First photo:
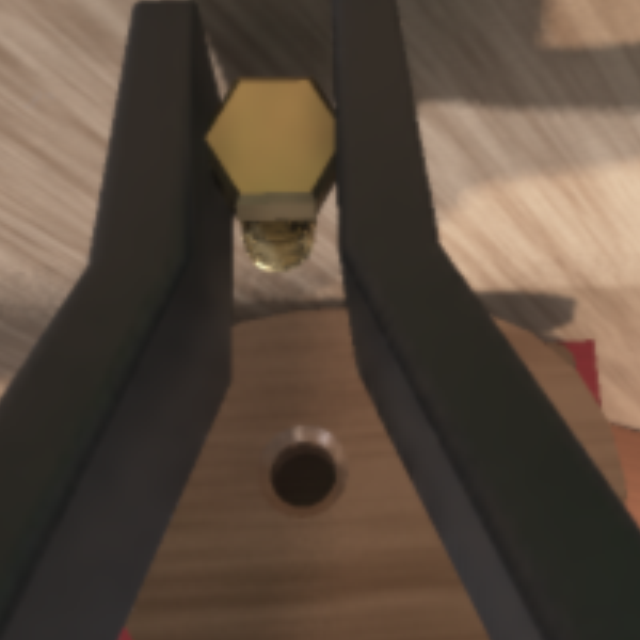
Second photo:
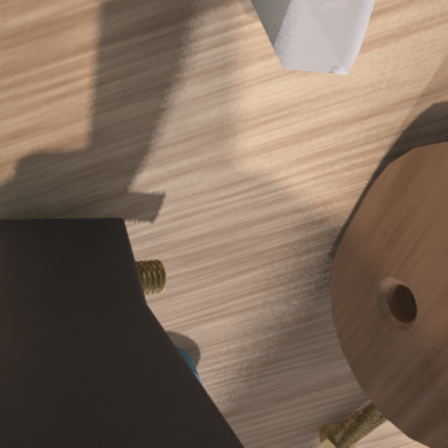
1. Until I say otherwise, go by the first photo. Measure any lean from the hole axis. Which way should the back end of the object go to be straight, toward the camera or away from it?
Away from the camera, by 5°.
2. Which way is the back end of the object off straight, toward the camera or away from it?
Toward the camera, by 5°.
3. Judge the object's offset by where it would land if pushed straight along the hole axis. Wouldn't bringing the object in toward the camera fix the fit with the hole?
Yes
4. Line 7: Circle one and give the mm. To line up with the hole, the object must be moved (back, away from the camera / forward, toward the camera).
Forward, toward the camera, 9 mm
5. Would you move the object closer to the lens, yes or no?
Yes
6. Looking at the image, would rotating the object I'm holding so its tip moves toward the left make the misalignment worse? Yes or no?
Yes
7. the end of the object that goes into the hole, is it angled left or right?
left
